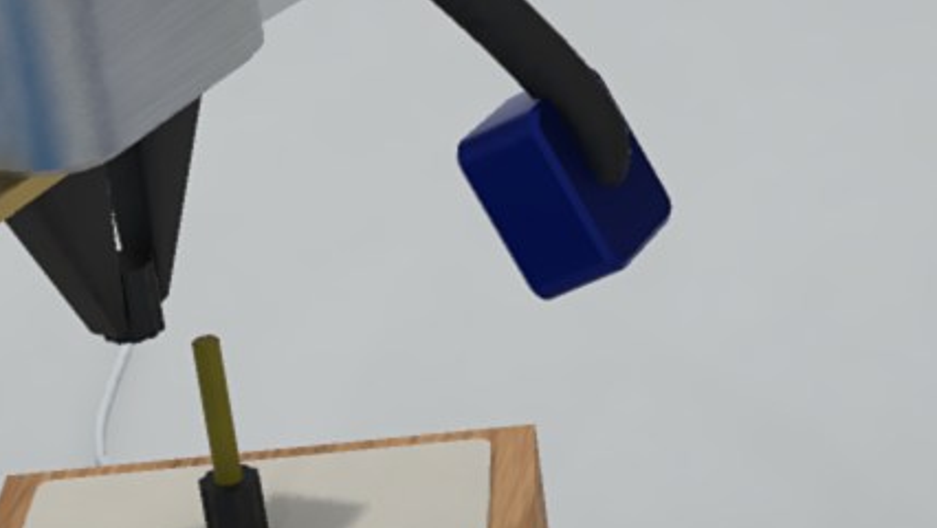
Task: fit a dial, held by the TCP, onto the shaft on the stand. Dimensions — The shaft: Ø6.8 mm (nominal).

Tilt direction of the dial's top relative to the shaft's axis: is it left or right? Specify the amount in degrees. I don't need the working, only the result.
0.0°
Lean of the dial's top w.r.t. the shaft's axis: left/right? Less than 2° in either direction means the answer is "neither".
neither
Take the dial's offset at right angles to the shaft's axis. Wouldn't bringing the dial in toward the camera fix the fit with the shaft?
Yes
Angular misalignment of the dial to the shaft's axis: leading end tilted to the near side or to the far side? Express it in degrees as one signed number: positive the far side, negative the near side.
0.0
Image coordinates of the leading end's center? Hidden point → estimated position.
(134, 330)
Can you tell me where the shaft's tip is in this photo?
(205, 340)
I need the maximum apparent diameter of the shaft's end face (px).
24
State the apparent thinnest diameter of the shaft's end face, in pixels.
10
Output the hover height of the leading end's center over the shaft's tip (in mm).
1.1
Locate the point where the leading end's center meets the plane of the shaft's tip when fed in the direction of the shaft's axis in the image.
(135, 335)
